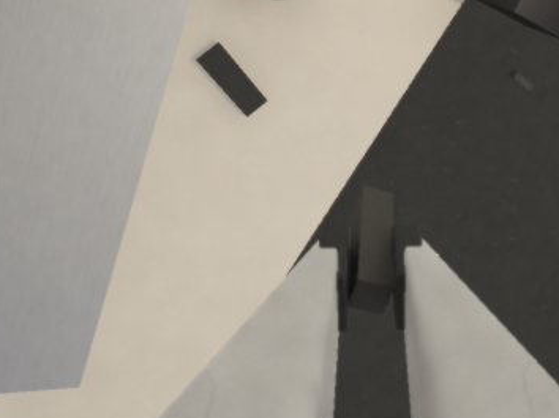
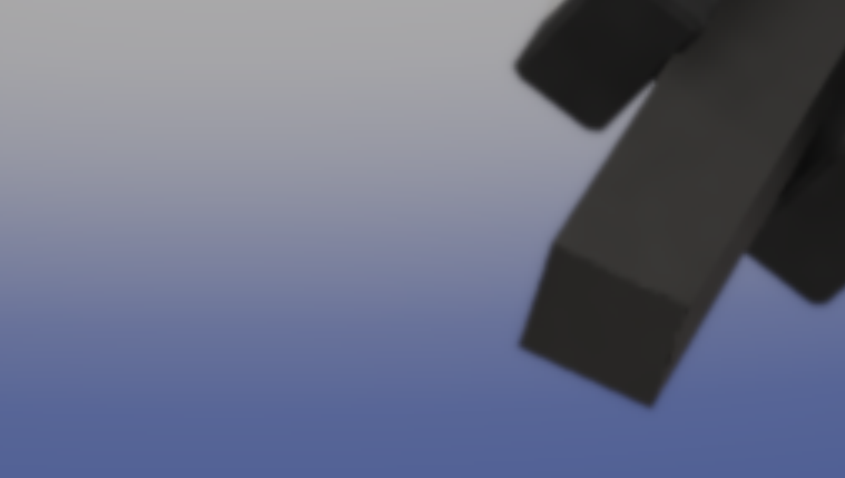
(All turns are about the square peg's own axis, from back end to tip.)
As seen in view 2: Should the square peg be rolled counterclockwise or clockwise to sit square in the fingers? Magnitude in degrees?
clockwise, 19°
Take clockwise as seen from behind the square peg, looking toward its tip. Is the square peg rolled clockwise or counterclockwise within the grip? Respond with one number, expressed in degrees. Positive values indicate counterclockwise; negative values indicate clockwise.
-19
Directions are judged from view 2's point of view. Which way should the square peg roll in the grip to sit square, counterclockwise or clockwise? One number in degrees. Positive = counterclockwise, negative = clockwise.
-19
